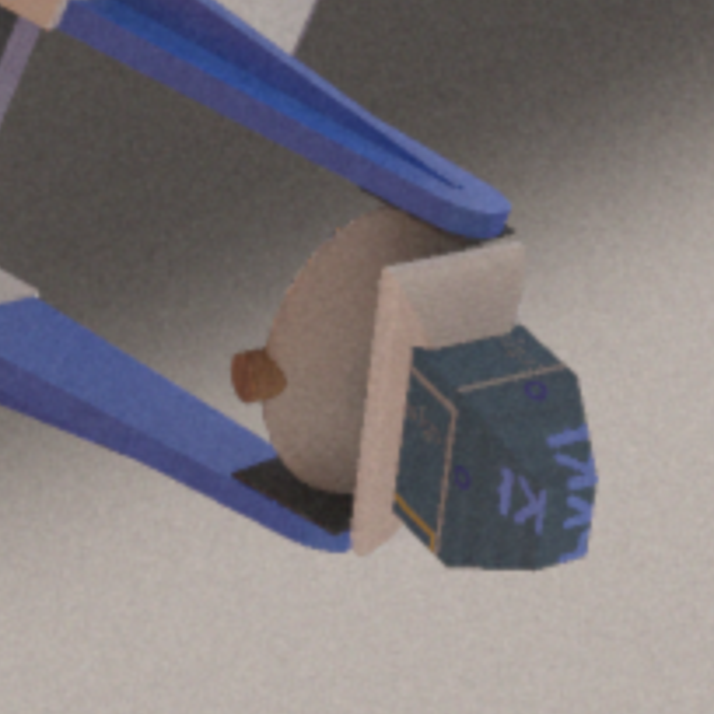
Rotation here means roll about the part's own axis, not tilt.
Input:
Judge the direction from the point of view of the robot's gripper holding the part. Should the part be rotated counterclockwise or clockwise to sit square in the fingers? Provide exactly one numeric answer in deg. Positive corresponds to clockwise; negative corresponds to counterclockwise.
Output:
-19

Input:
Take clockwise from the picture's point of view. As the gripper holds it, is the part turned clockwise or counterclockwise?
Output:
Counterclockwise

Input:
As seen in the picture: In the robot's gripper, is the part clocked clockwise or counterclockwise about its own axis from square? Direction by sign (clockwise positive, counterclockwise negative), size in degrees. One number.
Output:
-19

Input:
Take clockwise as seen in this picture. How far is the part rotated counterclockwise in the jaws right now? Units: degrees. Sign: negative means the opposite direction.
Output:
19
